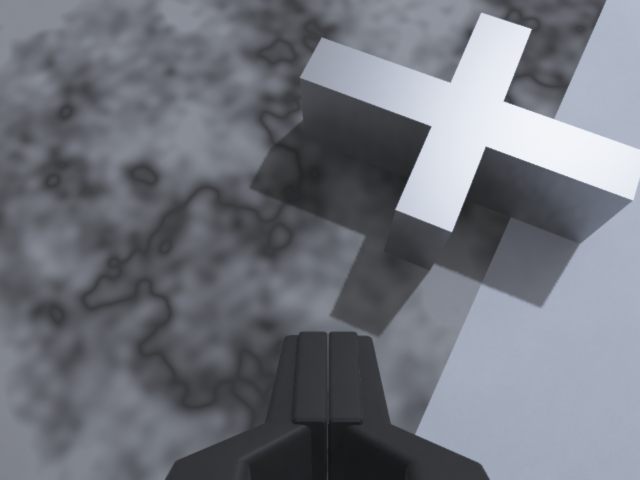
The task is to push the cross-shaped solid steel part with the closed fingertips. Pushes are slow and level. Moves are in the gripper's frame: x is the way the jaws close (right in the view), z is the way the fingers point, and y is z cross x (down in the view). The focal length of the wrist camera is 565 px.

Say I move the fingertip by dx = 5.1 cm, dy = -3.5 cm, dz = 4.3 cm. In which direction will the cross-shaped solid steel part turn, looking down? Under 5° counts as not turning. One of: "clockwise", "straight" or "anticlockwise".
anticlockwise
